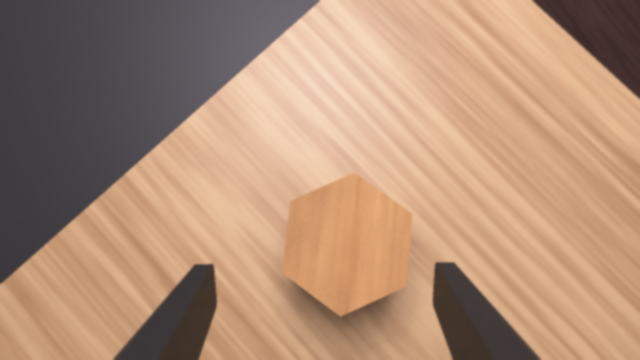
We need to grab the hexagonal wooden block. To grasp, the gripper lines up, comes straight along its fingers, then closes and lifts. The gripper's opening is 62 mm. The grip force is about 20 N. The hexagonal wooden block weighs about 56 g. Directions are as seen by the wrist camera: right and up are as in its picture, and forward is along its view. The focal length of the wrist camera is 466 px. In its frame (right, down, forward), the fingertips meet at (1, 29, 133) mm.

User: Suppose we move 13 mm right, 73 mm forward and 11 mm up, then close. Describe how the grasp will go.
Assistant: It's held firmly, and lifts cleanly.

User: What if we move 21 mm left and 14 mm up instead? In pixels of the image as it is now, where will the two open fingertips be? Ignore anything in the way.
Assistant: (141, 235) and (358, 234)

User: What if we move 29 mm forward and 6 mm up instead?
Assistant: (234, 249) and (413, 248)

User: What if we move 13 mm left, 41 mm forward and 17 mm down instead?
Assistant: (204, 306) and (370, 304)

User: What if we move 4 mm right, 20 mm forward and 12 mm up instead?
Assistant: (241, 232) and (430, 231)
